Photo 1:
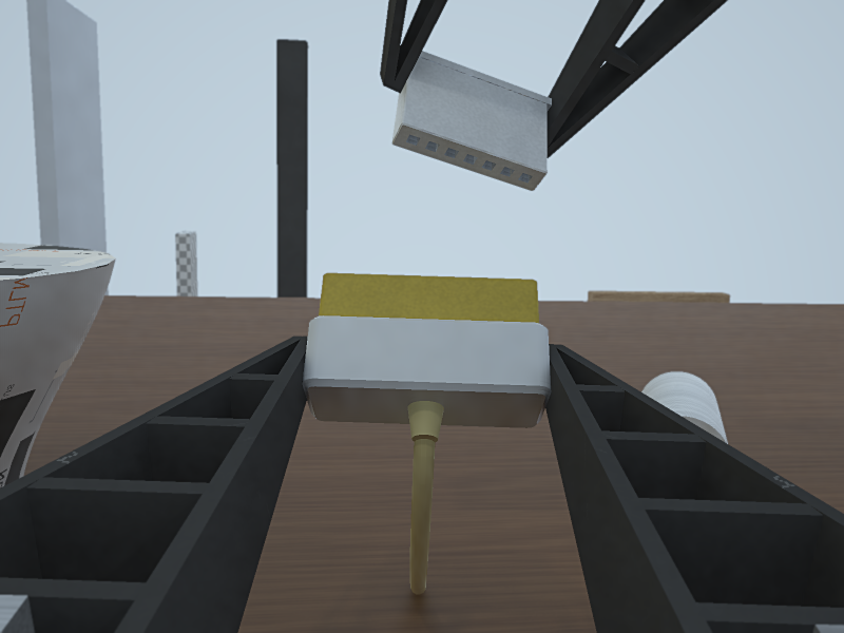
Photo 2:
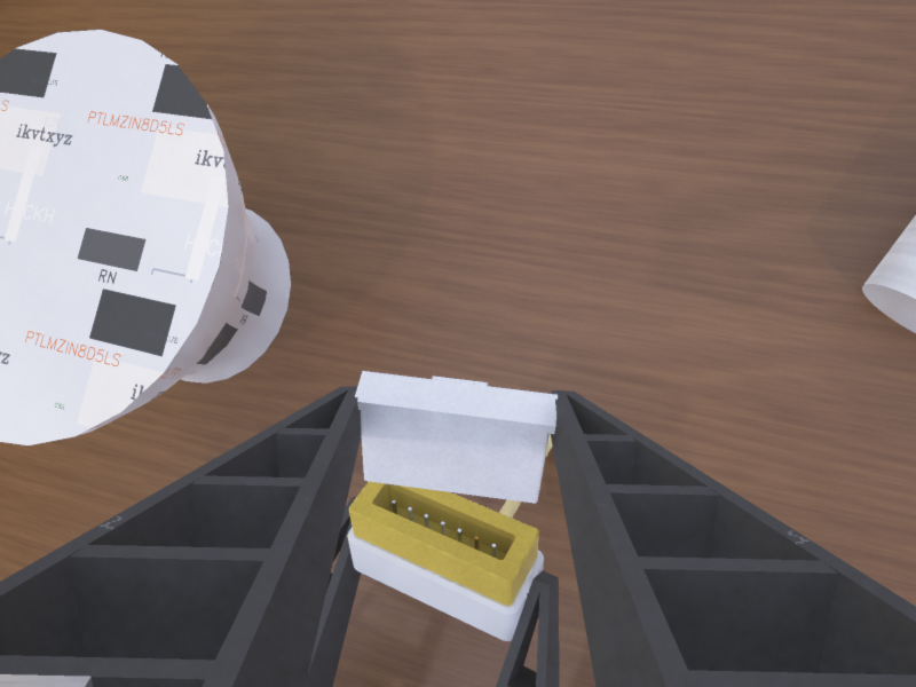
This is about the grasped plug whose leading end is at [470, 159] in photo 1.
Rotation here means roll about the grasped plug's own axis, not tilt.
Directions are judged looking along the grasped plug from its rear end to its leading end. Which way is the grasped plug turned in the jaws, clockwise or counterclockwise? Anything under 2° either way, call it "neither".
Clockwise

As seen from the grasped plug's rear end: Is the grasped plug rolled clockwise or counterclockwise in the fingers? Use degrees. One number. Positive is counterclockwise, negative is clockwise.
-7

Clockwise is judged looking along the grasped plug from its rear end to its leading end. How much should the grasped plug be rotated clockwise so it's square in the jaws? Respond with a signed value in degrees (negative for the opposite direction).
-7

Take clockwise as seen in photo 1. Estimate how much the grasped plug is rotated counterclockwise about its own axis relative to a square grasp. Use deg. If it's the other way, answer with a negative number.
7
